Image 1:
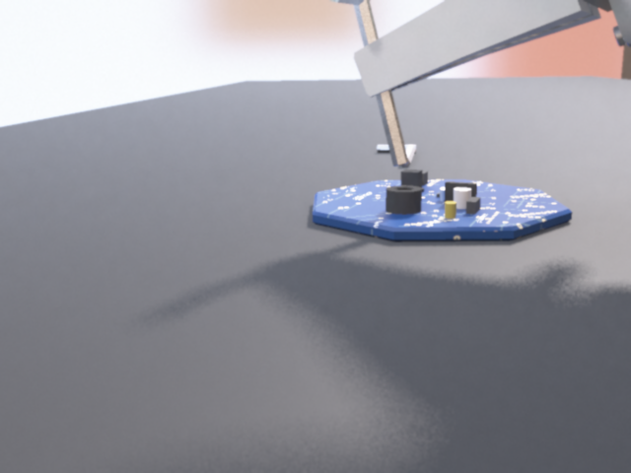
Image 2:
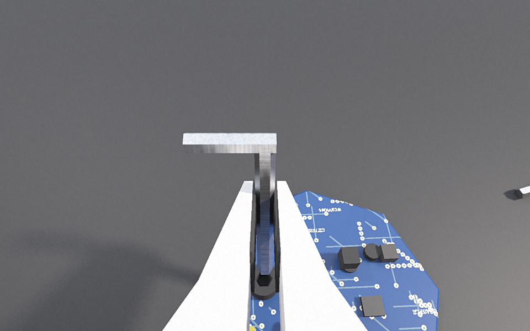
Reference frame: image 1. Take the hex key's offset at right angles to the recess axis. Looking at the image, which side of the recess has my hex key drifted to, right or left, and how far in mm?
Left, 0.9 mm

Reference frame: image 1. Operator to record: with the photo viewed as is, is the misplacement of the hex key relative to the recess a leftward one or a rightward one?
Leftward

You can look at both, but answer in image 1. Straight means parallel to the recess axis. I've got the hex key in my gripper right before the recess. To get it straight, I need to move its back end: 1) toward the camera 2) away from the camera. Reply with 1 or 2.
1

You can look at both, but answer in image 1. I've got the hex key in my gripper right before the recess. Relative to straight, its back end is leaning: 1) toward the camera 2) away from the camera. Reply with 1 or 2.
2

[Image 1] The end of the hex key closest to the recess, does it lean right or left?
It leans right.

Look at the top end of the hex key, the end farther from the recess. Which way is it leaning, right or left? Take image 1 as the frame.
Left

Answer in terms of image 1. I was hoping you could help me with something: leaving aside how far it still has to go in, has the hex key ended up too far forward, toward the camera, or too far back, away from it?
back

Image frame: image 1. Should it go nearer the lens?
Yes

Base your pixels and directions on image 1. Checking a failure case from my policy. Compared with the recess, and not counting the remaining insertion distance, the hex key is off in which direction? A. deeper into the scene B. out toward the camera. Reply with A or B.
A
